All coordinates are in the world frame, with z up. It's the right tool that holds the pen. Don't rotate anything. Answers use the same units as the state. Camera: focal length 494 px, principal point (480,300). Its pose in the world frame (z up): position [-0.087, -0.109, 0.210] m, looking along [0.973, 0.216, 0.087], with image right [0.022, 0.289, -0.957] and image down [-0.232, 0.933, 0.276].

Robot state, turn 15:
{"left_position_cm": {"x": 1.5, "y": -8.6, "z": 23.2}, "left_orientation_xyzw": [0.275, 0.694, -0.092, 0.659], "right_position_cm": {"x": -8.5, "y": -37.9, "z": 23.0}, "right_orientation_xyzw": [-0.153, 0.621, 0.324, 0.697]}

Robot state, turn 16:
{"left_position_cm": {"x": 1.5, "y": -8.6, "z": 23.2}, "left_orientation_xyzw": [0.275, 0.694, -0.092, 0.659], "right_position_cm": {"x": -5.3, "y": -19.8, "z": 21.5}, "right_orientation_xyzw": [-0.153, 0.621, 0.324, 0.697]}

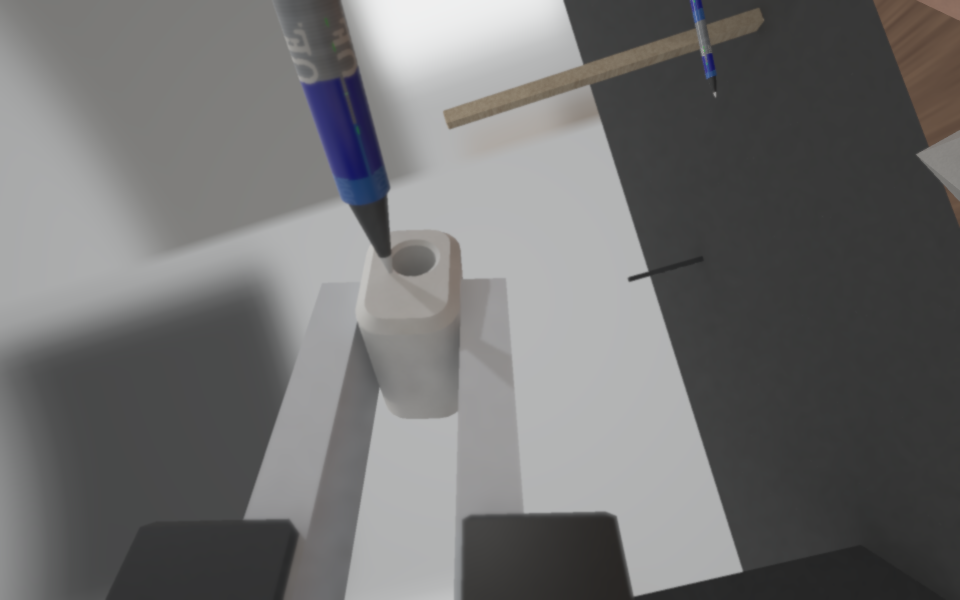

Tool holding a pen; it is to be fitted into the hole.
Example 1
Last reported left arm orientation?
[0.275, 0.694, -0.092, 0.659]
